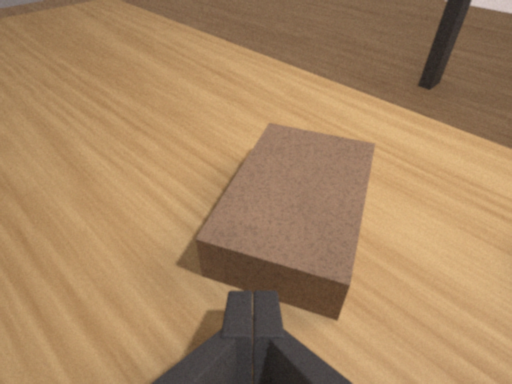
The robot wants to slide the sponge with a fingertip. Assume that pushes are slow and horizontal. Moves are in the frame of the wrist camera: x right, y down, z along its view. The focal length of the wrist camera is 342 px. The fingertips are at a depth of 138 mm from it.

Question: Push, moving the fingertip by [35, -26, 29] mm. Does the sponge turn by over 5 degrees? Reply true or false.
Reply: true

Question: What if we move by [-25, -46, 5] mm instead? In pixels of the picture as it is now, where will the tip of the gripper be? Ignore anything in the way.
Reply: [191, 203]
